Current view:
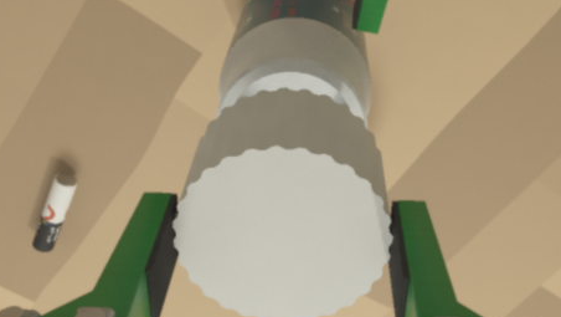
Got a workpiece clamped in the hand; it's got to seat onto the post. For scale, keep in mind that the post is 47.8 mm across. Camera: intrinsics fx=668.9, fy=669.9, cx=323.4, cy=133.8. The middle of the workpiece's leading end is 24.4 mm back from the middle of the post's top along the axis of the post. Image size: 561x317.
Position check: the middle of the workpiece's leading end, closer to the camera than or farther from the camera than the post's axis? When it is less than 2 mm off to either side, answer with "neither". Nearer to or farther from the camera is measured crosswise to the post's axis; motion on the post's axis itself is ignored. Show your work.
Leading end at (289, 172), post at (291, 129)
Gap along the axis ≈ 24.4 mm
Pushed straight on, it lands at (293, 131)
Its miss has a component of 1.8 px farther from the camera
Scale that way ≈ 2.79 px/mm
Offset = 1.8 / 2.79 = 0.6 mm
Answer: neither
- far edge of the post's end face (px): (285, 189)
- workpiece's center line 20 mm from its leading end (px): (285, 214)
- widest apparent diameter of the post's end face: 145 px
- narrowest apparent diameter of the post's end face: 127 px
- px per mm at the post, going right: 3.2
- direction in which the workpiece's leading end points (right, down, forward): [0.00, -0.48, 0.88]
